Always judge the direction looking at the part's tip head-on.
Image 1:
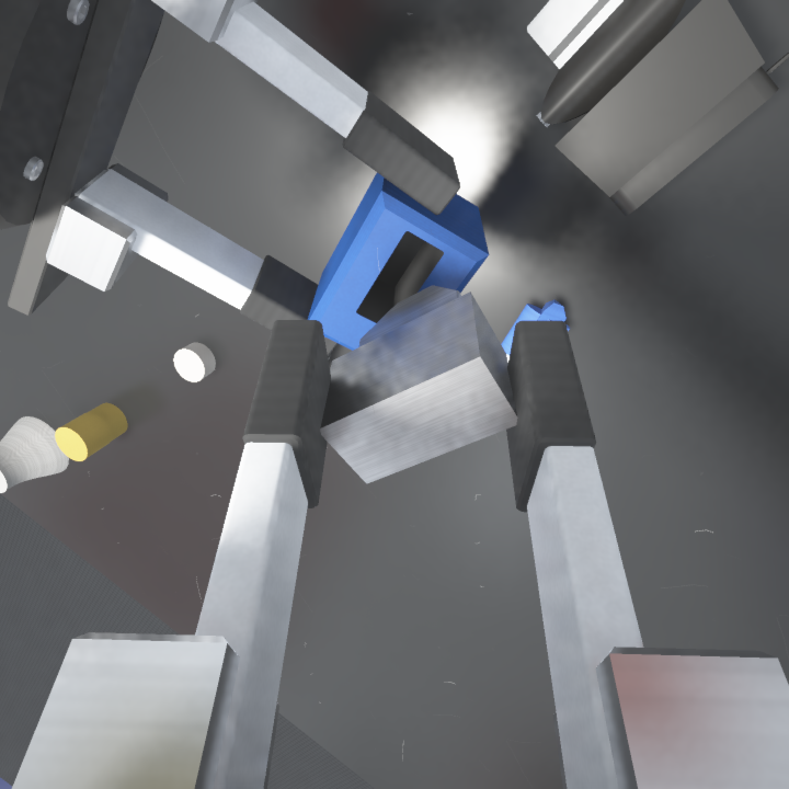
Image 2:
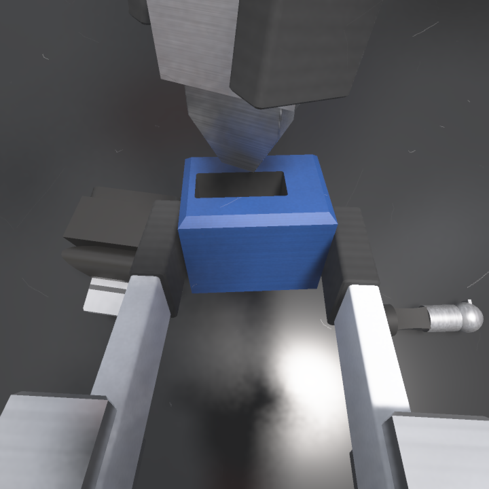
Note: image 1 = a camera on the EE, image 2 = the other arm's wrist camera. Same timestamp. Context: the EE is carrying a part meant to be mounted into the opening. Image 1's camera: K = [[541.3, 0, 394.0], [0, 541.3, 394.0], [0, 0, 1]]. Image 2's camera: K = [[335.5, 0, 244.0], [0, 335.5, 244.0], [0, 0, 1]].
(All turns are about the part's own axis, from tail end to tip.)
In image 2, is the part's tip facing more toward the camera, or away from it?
Away
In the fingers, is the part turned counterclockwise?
No
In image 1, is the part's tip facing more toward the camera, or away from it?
Away
